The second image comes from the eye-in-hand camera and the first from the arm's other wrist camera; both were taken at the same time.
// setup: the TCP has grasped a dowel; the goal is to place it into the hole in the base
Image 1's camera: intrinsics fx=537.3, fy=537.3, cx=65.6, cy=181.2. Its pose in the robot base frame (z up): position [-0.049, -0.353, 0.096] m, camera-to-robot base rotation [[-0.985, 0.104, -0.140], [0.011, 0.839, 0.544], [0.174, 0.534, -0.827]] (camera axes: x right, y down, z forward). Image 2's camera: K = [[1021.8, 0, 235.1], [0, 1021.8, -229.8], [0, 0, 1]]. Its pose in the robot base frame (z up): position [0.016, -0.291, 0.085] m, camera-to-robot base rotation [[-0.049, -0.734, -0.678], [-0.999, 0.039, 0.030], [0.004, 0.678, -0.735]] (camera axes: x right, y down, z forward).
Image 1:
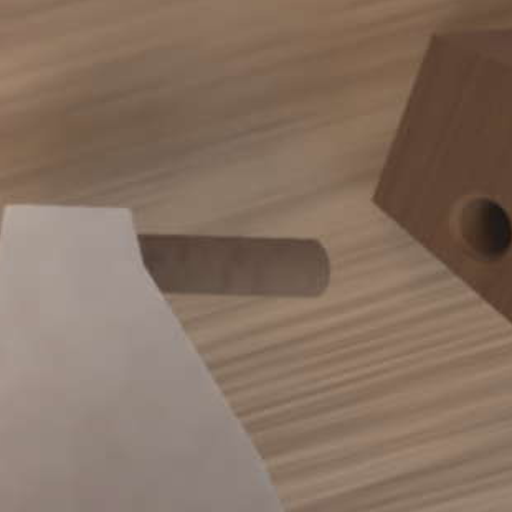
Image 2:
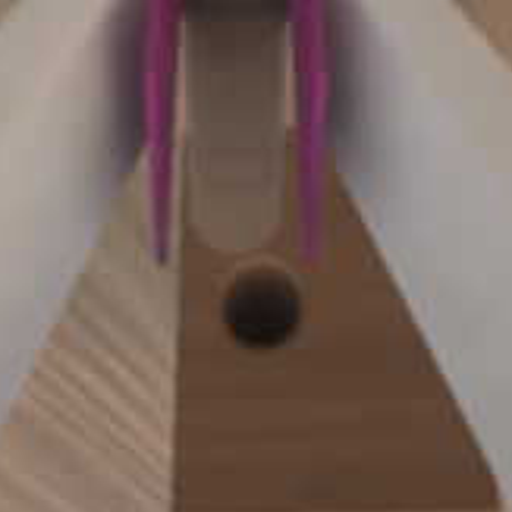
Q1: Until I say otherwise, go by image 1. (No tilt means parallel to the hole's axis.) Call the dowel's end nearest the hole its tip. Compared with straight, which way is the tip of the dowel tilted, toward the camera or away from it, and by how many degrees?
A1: Toward the camera, 5°
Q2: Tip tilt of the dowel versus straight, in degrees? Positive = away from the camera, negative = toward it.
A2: -5°
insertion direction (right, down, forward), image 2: [0.05, 0.73, 0.68]
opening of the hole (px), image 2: (261, 302)
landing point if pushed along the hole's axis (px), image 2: (247, 323)
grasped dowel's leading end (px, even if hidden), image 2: (235, 214)
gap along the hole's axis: 36 mm
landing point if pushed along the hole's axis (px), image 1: (486, 245)
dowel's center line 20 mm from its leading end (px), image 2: (235, 104)
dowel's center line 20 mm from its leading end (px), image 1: (209, 265)
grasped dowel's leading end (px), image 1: (317, 268)
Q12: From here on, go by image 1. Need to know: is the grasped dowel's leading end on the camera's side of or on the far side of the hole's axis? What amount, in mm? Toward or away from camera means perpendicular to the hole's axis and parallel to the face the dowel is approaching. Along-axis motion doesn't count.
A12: 1 mm to the camera's side
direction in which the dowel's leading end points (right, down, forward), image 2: [0.00, 0.84, 0.54]
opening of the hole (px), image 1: (479, 227)
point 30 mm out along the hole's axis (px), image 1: (339, 246)
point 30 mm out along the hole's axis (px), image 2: (254, 211)
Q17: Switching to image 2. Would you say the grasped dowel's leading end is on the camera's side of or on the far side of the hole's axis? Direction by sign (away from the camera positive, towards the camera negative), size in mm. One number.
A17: -3
